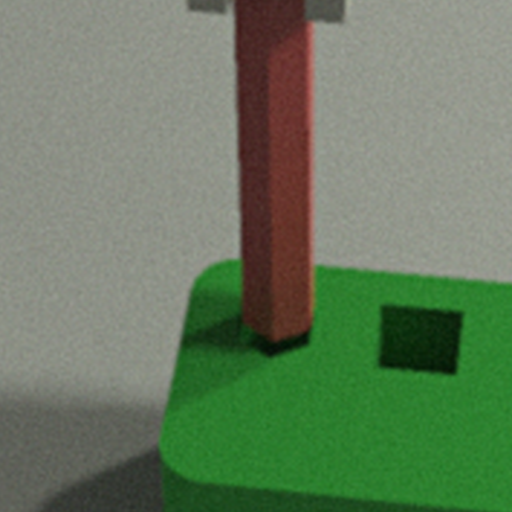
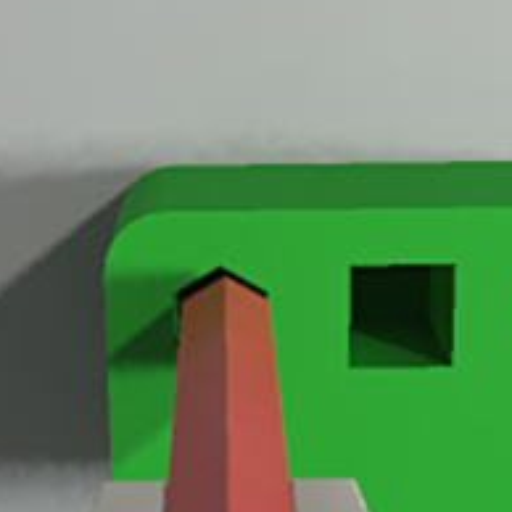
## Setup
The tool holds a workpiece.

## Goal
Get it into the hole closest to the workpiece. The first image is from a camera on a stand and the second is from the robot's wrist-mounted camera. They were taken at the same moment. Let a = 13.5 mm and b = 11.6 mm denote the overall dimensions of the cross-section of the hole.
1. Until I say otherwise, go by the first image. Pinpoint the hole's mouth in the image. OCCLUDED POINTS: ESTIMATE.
[274, 325]

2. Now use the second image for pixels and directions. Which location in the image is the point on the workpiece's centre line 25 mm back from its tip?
[226, 379]

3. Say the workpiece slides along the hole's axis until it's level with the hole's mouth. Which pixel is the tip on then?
[225, 319]

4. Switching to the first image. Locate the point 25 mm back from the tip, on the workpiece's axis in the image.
[276, 199]

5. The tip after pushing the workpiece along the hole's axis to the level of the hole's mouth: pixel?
[278, 325]

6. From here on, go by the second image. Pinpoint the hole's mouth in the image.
[220, 319]

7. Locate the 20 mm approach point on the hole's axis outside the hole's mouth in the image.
[221, 359]

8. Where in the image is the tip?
[226, 325]

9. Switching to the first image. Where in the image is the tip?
[278, 311]

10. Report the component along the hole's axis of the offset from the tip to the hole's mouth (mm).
3

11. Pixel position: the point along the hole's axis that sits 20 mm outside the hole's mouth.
[273, 237]

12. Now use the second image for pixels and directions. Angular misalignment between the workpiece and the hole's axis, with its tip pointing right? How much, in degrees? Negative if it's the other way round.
0

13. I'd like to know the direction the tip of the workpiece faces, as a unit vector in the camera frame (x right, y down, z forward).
[-0.01, -0.35, 0.94]
